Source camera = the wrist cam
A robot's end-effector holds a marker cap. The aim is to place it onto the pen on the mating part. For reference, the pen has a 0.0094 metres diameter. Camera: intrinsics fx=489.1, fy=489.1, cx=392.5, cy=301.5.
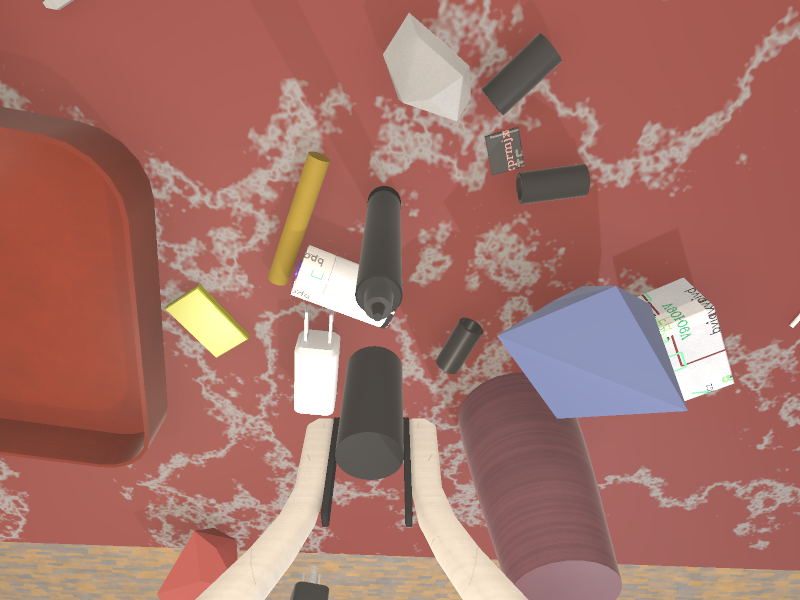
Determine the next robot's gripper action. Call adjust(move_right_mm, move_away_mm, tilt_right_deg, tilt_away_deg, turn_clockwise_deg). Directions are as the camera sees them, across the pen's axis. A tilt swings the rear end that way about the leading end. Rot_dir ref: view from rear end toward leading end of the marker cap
adjust(0.0, -0.1, 0, 0, 0)

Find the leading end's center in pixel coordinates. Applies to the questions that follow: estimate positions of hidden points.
(374, 367)

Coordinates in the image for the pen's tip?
(377, 317)

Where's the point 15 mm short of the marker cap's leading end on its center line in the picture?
(372, 408)

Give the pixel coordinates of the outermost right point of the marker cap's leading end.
(402, 369)

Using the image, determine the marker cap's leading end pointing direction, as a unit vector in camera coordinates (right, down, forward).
[0.01, -0.52, 0.86]

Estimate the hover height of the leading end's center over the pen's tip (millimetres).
23.9 mm

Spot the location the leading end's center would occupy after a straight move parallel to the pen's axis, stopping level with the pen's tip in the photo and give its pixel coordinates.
(377, 317)
